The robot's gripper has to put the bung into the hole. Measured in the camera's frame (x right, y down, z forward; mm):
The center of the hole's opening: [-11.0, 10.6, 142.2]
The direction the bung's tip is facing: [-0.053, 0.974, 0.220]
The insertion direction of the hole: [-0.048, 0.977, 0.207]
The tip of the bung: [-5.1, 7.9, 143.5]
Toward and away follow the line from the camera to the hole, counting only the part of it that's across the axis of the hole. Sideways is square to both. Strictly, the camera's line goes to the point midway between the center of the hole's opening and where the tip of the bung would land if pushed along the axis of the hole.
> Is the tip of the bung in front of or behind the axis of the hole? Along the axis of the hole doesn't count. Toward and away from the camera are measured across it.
behind
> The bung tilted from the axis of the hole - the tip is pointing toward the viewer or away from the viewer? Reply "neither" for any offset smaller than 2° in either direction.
neither
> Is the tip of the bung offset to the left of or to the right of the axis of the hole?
right
